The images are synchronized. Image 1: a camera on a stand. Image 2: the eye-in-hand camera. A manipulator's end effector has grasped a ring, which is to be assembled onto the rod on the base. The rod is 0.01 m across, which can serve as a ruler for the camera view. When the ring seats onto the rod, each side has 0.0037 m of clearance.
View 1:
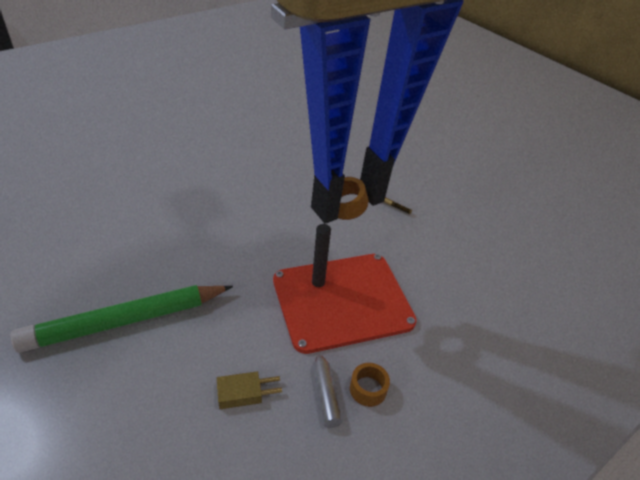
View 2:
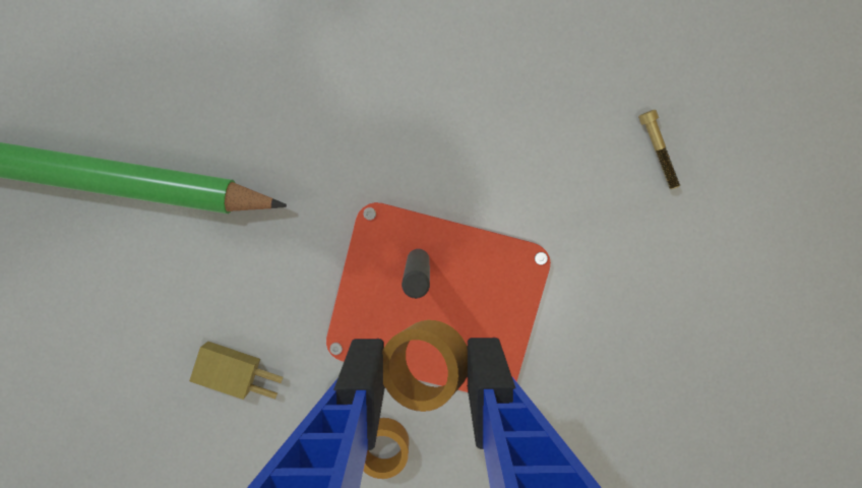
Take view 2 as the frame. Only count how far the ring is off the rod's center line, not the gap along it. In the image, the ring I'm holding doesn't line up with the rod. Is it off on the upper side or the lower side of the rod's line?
lower

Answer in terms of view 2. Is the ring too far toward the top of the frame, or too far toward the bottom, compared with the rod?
Too far toward the bottom

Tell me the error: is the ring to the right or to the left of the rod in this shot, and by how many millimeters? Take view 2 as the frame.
To the right, 5.7 millimeters

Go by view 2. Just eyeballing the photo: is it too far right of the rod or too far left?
It's too far right.

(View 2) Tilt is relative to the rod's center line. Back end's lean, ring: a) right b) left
b

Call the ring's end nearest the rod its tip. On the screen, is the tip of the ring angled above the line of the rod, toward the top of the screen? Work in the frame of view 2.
No
